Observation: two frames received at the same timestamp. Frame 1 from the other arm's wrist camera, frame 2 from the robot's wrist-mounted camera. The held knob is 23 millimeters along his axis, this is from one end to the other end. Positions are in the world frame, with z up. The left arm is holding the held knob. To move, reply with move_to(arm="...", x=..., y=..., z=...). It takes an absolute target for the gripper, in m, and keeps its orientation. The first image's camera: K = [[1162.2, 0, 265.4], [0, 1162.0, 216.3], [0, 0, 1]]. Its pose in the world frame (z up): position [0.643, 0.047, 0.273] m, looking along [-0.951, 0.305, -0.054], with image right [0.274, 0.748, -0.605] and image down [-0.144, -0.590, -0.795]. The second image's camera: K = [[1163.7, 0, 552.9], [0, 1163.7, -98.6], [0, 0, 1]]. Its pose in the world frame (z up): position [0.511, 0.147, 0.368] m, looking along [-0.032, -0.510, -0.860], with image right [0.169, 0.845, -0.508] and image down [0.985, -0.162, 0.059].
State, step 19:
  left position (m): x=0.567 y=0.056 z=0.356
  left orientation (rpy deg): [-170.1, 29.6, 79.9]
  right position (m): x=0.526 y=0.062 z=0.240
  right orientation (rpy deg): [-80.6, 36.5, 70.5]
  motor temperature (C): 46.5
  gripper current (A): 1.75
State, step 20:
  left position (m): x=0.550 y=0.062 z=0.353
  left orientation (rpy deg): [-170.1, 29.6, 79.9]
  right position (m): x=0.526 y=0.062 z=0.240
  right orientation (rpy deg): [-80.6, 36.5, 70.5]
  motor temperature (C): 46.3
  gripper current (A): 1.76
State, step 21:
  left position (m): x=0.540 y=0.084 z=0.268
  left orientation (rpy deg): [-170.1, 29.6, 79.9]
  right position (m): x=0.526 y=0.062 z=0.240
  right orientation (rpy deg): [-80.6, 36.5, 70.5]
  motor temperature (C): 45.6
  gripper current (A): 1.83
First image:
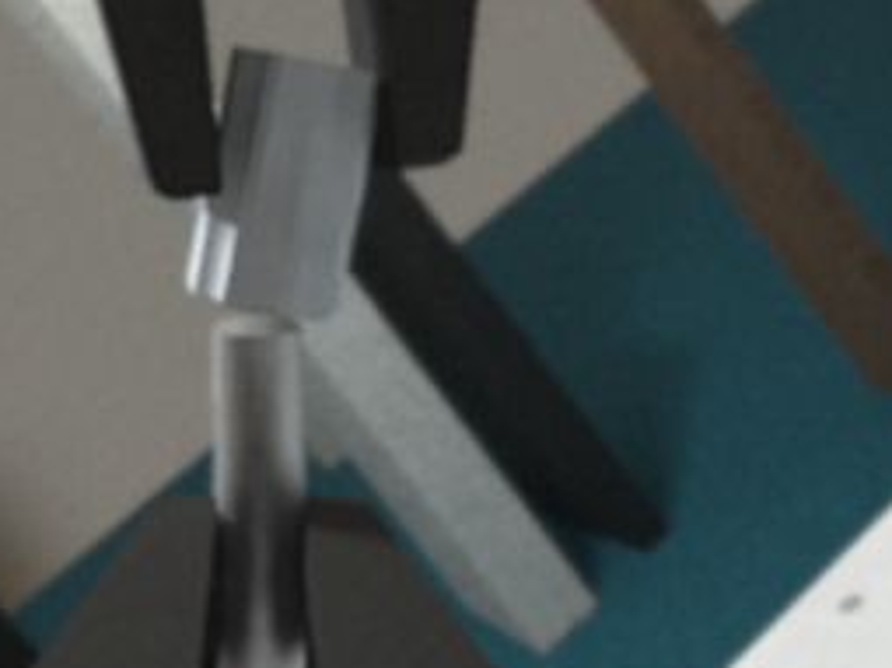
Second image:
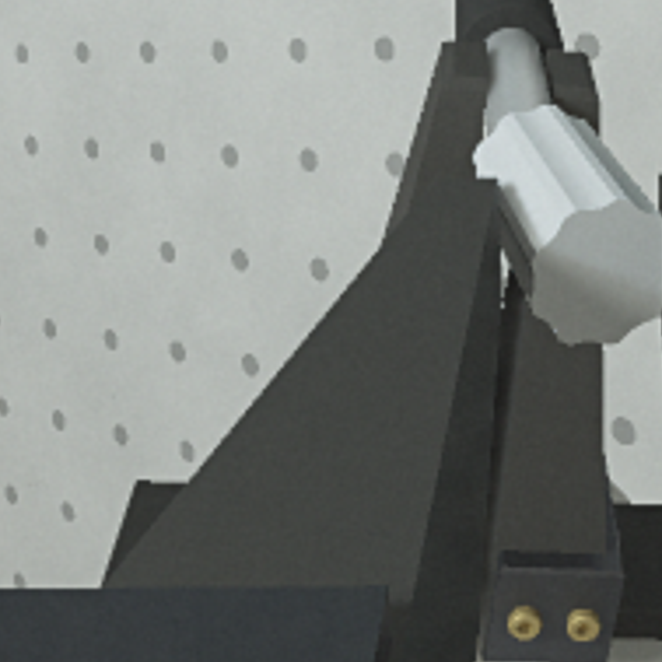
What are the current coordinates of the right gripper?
x=0.526 y=0.062 z=0.240

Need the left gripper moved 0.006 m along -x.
move_to(arm="left", x=0.534, y=0.084, z=0.268)

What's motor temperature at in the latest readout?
45.6 C
